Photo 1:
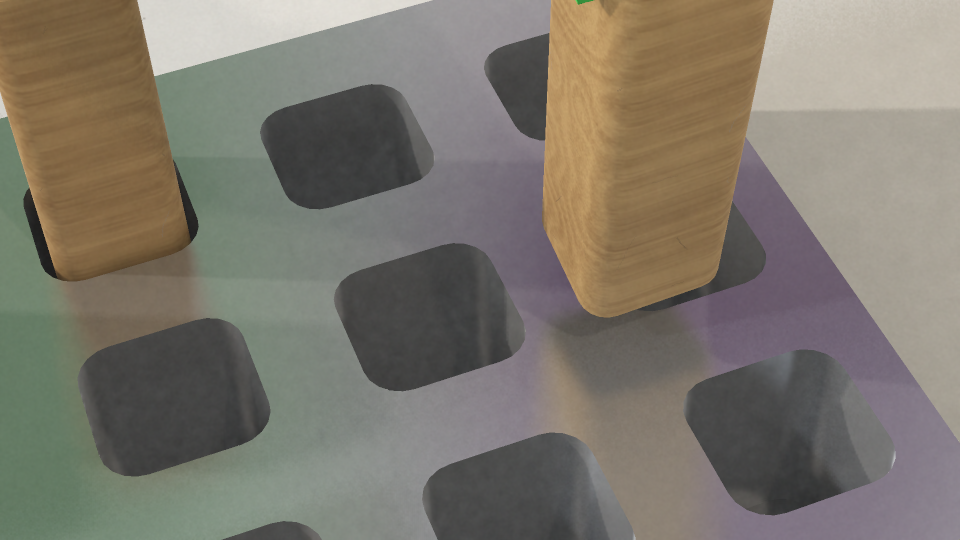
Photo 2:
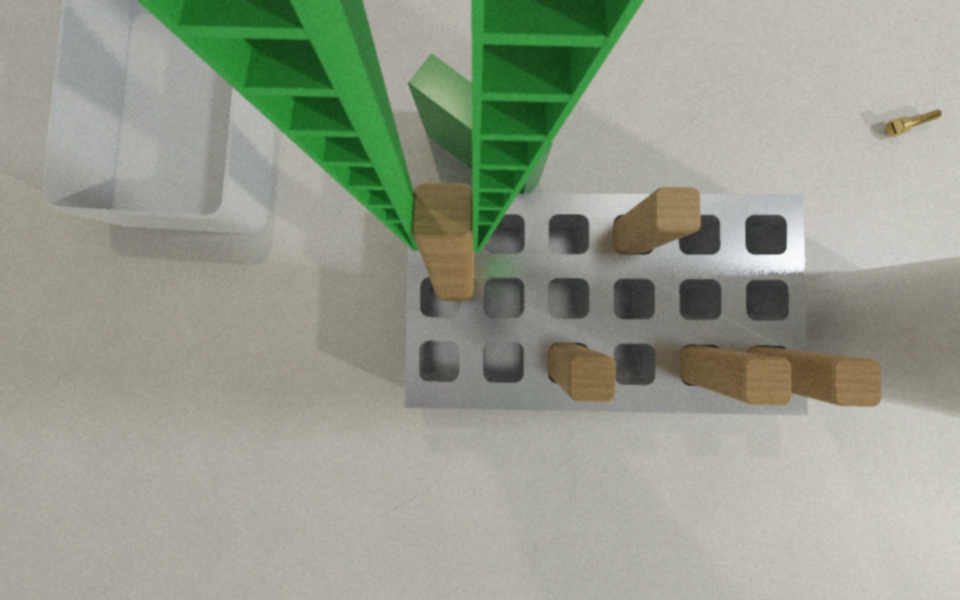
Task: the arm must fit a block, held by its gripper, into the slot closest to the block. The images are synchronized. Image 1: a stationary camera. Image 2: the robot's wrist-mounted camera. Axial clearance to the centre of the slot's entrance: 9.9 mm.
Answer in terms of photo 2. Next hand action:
Tilt the block's back end 2.8 degrees left and 11.6 degrees toward the bottom of the picture, pivoting on its tip. Shift the block 9.7 mm left and 6.8 mm toward the bottom of the picture. Then slide it straight in.

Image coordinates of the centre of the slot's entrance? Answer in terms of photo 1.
(669, 239)

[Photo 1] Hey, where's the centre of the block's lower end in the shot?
(629, 244)

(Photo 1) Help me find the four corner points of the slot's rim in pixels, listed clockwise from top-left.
(563, 208), (707, 164), (779, 271), (628, 320)

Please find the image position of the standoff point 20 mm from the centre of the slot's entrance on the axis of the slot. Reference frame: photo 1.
(675, 138)

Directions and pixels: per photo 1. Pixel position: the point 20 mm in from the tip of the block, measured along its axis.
(639, 162)

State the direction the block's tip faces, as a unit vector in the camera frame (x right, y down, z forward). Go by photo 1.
[0.01, 0.50, 0.86]

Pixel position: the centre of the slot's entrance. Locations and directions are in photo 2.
(440, 297)

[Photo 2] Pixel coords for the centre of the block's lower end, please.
(455, 283)

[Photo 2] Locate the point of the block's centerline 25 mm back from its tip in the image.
(452, 269)

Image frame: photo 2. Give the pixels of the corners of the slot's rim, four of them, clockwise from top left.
(420, 276), (460, 277), (460, 317), (419, 317)

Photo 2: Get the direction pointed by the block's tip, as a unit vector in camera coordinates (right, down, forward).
[-0.02, 0.24, 0.97]

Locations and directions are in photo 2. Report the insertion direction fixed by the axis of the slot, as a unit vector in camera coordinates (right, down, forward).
[0.03, 0.04, 1.00]

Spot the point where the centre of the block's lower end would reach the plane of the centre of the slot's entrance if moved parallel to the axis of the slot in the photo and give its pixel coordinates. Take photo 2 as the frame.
(457, 285)

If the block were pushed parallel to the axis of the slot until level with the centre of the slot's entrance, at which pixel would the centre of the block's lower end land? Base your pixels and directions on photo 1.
(627, 292)
